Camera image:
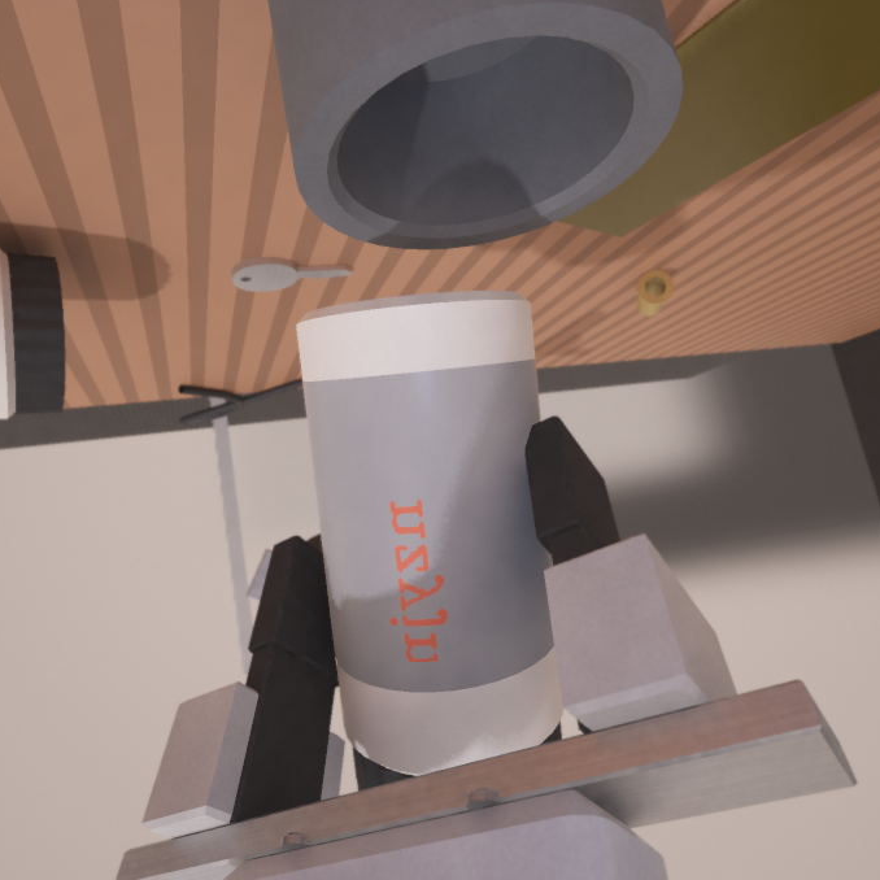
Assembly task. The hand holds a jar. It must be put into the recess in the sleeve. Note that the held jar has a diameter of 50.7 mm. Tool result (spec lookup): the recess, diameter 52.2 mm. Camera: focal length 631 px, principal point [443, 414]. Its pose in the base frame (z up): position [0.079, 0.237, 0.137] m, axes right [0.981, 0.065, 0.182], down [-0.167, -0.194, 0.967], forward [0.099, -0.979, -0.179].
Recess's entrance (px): [486, 160]
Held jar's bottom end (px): [413, 306]
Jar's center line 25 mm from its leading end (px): [424, 419]
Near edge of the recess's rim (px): [482, 53]
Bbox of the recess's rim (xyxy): [339, 47, 636, 233]
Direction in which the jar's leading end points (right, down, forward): [-0.10, -0.99, -0.09]
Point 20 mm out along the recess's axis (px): [509, 265]
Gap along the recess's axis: 13.1 mm
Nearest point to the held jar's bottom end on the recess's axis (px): [501, 228]
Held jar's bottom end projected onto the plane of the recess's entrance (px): [403, 251]
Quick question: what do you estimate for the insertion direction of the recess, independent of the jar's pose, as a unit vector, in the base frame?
[0.00, 0.00, -1.00]
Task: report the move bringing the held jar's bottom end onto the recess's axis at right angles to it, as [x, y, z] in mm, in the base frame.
[14.9, 31.0, 0.0]
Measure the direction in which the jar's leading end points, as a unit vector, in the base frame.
[0.06, 0.27, -0.96]
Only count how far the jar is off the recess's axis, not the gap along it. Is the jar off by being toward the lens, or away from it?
Away from the lens, 28.3 mm.
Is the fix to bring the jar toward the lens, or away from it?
Toward the lens, 28.3 mm.
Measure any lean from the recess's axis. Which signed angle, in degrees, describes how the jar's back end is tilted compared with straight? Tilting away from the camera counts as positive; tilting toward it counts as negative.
+15°
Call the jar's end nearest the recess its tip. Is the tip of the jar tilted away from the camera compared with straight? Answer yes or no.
no
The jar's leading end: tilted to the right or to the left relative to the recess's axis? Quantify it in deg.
Right, 6°
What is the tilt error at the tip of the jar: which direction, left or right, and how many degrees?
Right, 6°
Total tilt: 16°
